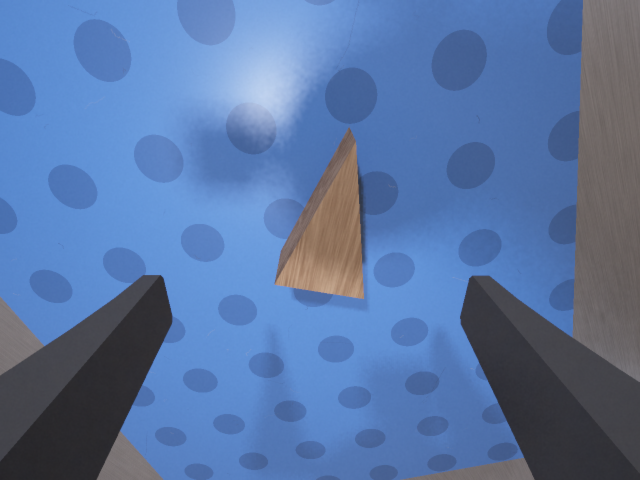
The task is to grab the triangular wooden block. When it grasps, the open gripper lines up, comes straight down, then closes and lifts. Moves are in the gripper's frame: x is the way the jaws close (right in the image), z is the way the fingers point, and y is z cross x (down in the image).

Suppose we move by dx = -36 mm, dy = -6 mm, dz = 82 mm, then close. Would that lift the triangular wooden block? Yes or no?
No
